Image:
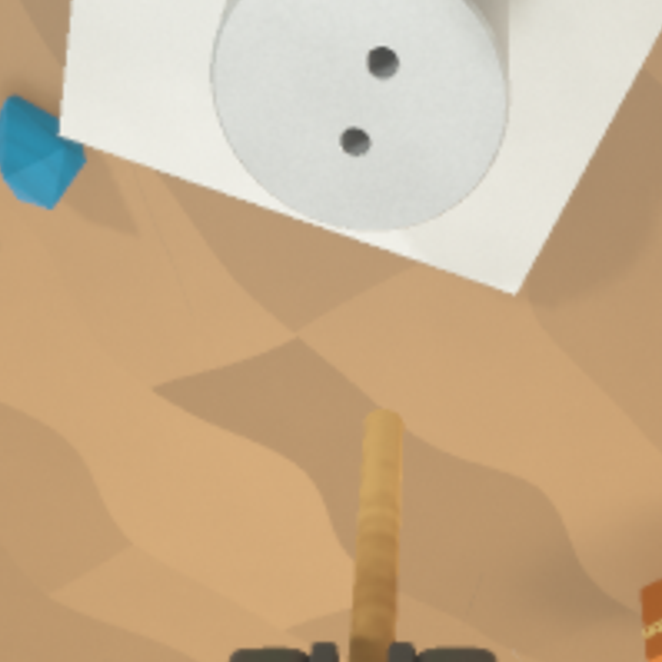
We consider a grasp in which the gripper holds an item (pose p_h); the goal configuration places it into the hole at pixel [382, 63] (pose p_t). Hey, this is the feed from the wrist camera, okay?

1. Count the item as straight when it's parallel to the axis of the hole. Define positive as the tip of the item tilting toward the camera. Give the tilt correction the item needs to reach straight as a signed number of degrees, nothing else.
4
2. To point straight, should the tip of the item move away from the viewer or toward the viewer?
toward
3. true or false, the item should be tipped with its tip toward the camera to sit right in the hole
true
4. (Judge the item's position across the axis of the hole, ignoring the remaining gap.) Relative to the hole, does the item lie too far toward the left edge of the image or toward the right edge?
It lies too far toward the right edge.
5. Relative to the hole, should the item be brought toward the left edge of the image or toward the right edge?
It should be brought toward the left edge.
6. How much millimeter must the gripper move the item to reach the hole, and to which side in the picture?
4.4 mm to the left
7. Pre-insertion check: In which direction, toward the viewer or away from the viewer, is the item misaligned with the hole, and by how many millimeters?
Away from the viewer, 2.1 mm
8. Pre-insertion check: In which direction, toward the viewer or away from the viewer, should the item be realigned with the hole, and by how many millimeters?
Toward the viewer, 2.1 mm
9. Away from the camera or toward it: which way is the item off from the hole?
away
